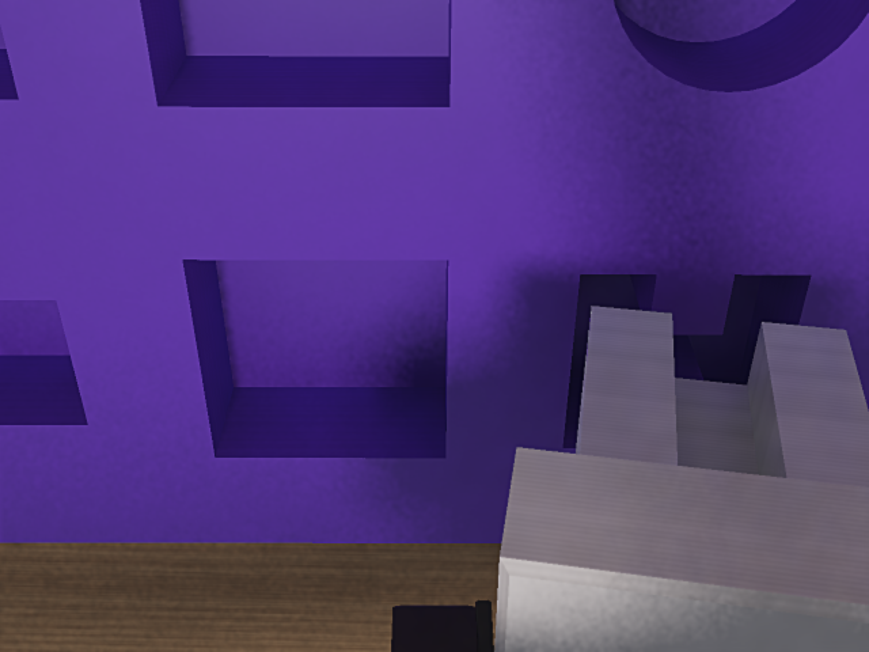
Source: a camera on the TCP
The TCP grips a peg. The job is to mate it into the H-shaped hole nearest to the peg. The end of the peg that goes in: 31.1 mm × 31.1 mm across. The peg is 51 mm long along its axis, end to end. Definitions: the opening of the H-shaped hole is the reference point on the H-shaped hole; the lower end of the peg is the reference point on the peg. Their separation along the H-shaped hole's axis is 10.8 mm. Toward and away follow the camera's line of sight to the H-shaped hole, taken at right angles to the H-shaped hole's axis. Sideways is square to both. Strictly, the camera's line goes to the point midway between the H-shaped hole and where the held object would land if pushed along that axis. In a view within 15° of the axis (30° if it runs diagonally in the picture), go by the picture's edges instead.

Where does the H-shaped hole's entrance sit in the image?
[679, 366]
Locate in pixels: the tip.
[697, 407]
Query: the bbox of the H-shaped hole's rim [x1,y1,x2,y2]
[562, 274, 811, 448]
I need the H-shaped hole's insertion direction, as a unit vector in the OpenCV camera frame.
[0.00, -0.57, 0.82]
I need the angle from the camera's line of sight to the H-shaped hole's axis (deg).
39
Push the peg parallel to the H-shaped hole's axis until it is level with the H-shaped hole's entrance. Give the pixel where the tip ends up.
[681, 359]
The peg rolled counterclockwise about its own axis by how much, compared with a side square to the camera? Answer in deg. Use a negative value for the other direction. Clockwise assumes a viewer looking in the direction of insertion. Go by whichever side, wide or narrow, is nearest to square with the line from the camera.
-11
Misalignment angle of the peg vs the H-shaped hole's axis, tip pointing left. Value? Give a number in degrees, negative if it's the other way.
-9
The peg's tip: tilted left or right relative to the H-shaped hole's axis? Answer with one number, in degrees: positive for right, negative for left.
9
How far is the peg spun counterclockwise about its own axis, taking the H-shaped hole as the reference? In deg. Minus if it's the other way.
0
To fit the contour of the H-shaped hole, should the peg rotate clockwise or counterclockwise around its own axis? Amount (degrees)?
0°
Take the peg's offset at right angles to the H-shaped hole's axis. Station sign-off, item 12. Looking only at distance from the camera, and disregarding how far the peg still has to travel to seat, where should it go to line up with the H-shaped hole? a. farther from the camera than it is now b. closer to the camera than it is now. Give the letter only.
a
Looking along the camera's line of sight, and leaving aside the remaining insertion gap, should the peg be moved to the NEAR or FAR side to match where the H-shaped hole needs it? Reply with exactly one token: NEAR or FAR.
FAR
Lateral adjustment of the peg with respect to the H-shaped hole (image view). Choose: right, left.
Left
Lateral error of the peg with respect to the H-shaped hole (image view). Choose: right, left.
Right
